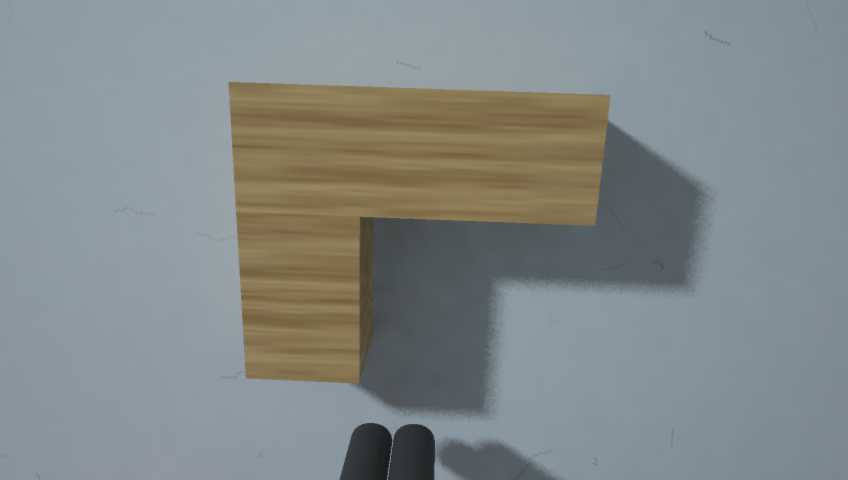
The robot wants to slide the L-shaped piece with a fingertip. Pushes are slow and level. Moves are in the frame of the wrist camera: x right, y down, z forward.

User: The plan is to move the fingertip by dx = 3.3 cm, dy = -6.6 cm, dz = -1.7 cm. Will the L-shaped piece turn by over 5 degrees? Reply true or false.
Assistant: true

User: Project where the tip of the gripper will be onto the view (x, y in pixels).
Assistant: [545, 163]

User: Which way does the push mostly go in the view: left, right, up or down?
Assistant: up

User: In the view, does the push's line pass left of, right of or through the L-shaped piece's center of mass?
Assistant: Right of it

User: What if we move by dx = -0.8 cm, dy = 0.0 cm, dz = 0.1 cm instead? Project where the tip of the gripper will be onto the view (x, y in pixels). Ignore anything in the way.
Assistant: [360, 437]

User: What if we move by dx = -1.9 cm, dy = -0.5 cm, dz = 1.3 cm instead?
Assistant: [326, 402]

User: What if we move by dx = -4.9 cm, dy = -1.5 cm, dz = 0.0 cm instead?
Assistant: [194, 380]
